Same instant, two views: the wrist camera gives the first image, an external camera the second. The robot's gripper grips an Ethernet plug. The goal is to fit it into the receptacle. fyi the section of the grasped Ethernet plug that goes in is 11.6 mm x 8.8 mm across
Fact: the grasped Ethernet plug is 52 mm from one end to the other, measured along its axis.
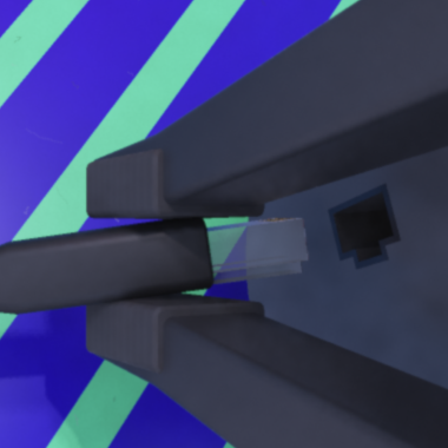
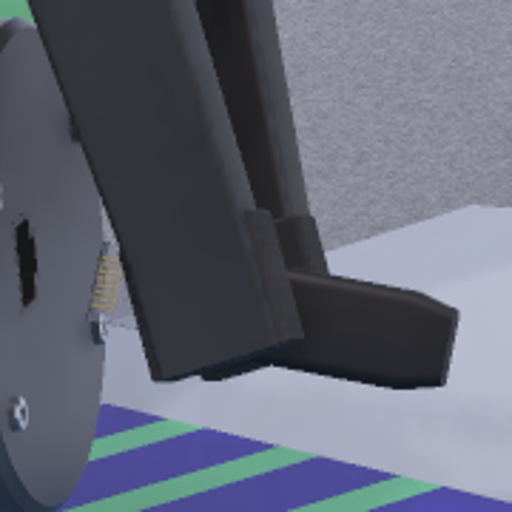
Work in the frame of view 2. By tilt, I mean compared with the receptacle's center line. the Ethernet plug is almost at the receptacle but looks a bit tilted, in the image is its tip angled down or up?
its tip is angled up.
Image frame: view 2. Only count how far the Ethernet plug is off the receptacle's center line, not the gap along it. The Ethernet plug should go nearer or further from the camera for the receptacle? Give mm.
Nearer, 1.4 mm.
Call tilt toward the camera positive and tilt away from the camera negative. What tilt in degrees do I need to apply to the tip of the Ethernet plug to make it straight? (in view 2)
-4°
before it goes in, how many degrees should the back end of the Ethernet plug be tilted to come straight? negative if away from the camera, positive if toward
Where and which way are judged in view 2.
+4°
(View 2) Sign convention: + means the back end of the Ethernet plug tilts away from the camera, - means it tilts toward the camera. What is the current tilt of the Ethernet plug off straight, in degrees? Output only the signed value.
+4
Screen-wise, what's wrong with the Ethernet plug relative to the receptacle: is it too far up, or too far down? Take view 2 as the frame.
It's too far down on the screen.
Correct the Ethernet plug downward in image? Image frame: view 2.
No
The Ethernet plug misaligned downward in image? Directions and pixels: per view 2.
Yes
